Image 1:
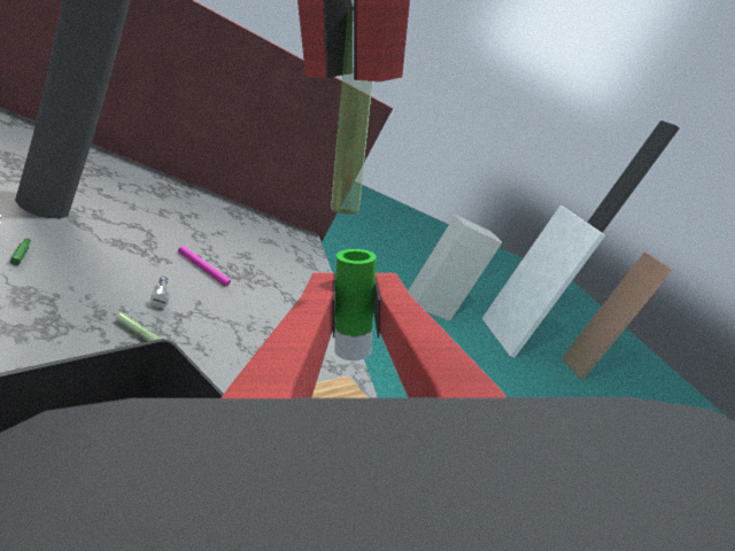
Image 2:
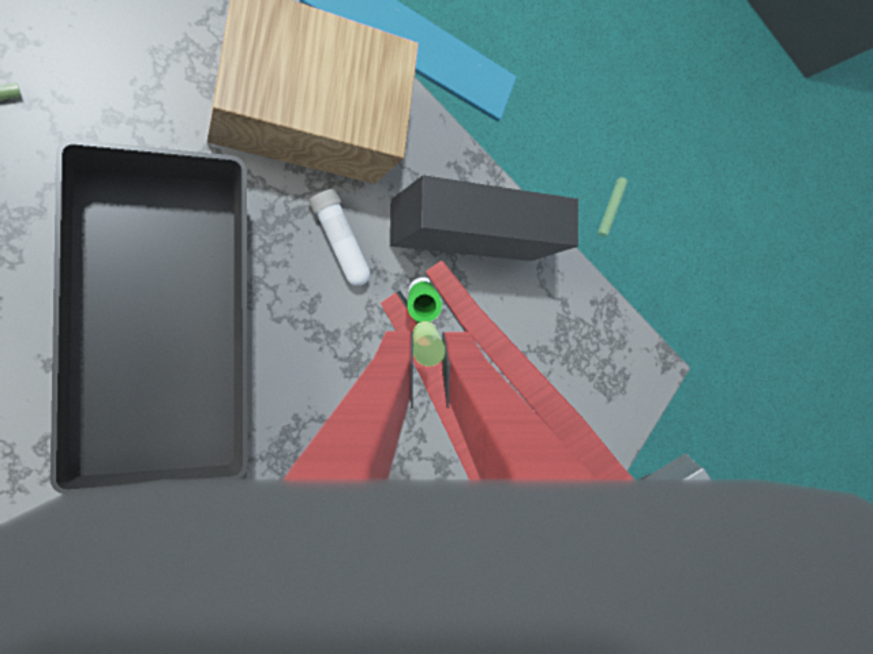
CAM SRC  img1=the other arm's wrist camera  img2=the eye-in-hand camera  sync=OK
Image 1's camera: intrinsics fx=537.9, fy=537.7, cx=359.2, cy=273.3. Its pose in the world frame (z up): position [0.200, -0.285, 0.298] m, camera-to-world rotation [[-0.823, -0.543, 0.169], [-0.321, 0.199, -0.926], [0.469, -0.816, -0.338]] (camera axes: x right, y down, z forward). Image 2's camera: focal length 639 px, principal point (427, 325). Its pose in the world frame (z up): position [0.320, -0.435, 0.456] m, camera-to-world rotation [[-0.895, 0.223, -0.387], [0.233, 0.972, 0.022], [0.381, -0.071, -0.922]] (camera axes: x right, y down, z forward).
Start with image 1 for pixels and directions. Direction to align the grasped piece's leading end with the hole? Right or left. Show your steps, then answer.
Leading end at (344, 211), hole at (356, 255)
Gap along the axis ≈ 15.6 mm
Pushed straight in, it lands at (343, 262)
Its miss has a component of 12.8 px left
Scale that way ≈ 3.34 px/mm
Offset = 12.8 / 3.34 = 3.8 mm
So: right
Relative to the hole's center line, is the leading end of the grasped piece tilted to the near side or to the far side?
near side
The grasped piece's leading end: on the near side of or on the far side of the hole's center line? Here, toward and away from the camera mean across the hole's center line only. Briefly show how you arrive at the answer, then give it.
Leading end at (344, 211), hole at (356, 255)
Gap along the axis ≈ 15.6 mm
Pushed straight in, it lands at (343, 262)
Its miss has a component of 7.0 px to the near side
Scale that way ≈ 1.21 px/mm
Offset = 7.0 / 1.21 = 5.8 mm
So: near side
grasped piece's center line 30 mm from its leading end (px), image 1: (355, 101)
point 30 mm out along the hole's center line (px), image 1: (360, 157)
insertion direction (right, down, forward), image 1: [-0.04, 0.92, 0.39]
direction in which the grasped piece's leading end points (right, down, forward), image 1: [-0.10, 0.95, 0.30]
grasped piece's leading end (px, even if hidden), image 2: (425, 333)
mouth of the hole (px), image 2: (424, 305)
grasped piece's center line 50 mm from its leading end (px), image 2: (428, 349)
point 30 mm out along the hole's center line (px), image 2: (426, 320)
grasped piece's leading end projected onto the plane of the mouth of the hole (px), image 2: (424, 324)
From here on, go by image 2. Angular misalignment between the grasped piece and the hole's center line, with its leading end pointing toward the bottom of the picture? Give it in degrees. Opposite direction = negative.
7
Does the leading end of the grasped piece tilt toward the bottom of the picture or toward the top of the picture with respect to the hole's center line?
down
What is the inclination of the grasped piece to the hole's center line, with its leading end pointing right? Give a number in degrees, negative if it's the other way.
0
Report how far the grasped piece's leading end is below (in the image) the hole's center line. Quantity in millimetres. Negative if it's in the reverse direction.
6.9
